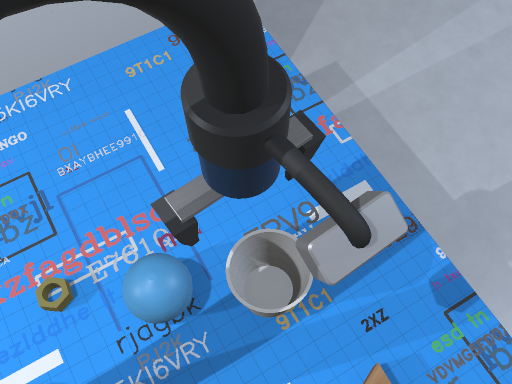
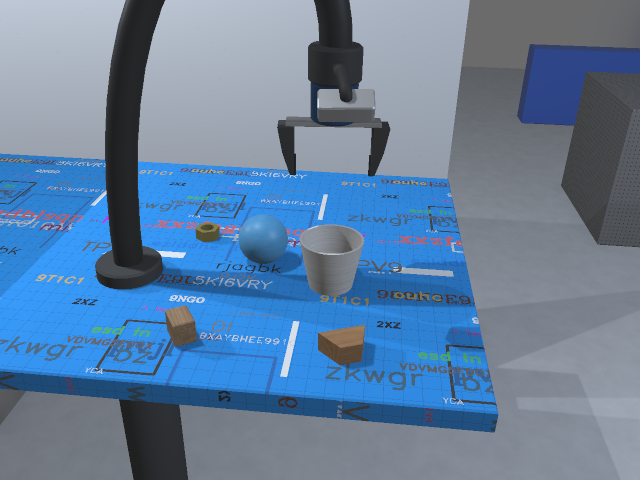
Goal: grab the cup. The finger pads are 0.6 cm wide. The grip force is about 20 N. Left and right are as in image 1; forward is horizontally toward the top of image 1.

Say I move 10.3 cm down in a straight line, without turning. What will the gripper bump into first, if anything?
Nothing
